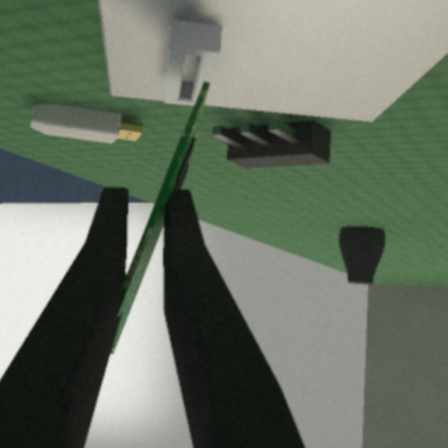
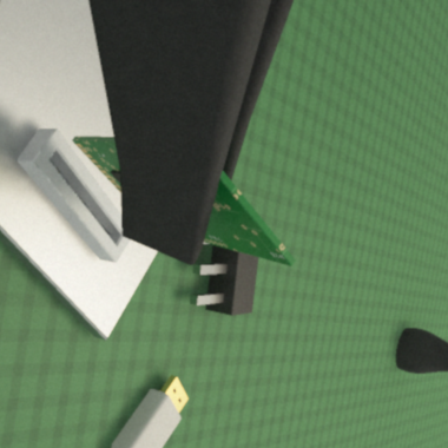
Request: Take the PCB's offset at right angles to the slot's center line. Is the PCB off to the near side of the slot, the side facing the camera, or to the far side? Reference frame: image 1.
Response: near
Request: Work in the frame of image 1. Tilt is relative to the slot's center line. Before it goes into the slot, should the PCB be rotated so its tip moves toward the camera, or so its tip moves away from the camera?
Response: It should be rotated so its tip moves toward the camera.
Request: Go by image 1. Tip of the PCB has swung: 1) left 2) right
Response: 2
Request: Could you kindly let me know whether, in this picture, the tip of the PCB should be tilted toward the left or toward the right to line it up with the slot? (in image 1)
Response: The tip should be tilted toward the left.
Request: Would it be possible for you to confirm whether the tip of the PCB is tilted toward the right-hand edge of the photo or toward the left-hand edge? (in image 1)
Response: It is tilted toward the right-hand edge.
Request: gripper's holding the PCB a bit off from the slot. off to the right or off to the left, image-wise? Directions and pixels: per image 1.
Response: to the right
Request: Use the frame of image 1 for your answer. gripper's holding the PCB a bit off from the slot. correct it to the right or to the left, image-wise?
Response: to the left
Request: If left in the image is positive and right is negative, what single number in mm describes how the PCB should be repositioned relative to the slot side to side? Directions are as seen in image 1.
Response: +3.3 mm
